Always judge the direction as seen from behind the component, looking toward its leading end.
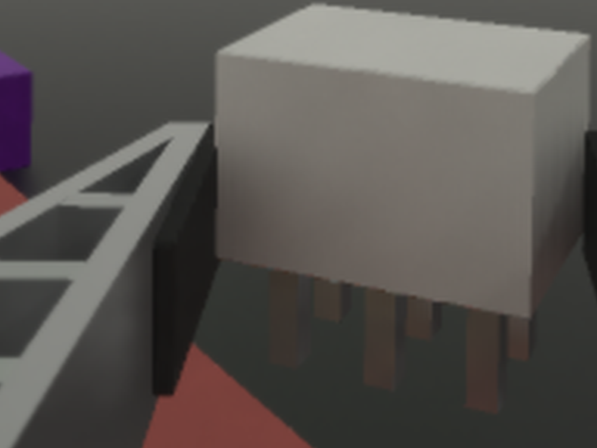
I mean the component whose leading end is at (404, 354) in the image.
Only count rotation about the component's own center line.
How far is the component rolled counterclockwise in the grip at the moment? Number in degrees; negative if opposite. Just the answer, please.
-21
